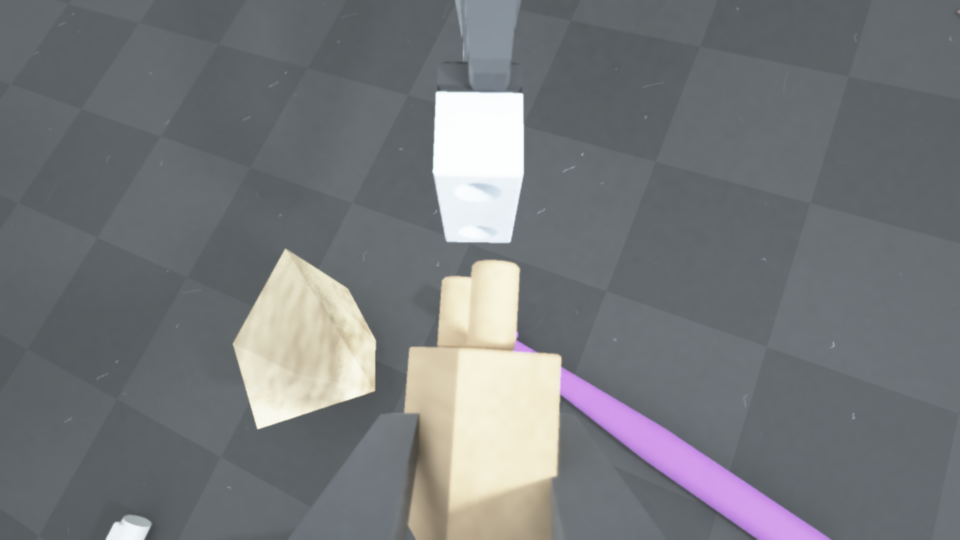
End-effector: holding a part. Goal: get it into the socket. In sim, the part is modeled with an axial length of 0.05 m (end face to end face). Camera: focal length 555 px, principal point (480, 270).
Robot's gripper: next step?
Swing the part's tail end 3° right and 6° towards the camera, pivoting on its leading end. Turn it 17° counterclockwise, as seen from its tail end. Shift the part 3.6 mm away from the camera. Then slide it straight in.
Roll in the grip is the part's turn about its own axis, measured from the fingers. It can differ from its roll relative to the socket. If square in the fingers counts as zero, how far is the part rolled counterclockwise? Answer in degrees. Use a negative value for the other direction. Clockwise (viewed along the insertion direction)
-17
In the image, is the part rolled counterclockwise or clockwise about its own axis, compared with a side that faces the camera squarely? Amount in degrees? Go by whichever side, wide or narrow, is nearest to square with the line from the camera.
clockwise, 16°
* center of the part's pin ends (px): (476, 272)
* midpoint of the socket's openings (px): (478, 214)
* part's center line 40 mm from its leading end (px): (463, 483)
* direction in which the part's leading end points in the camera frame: [0.06, -0.99, 0.15]
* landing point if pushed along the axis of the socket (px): (478, 208)
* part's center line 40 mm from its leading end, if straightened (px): (473, 488)
